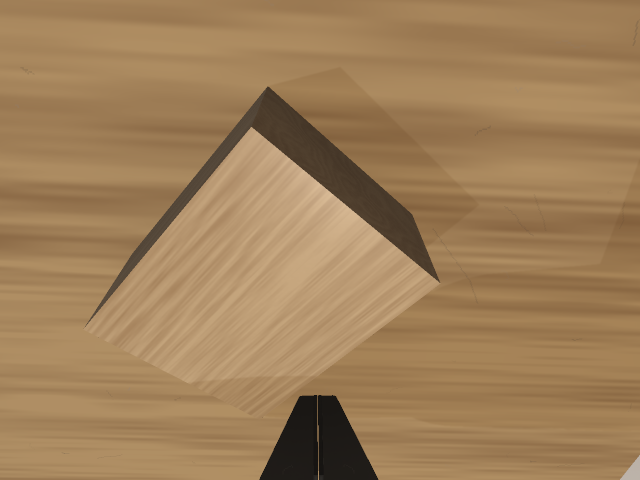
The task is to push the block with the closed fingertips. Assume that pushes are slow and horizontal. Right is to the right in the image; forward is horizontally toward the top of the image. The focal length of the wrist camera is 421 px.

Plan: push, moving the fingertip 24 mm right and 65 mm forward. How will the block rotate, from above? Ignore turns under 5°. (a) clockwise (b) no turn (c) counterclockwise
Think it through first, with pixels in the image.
The push goes from (317, 398) to (417, 224).
In the image, it goes mostly up.
The center of mass is at (263, 266).
The push's line passes right of the center of mass.
Pushing up, right of the center of mass, turns it counterclockwise.
Answer: c

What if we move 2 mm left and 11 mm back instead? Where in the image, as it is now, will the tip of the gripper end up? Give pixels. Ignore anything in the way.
(312, 420)

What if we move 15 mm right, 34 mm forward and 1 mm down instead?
(369, 317)

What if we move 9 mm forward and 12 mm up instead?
(317, 415)
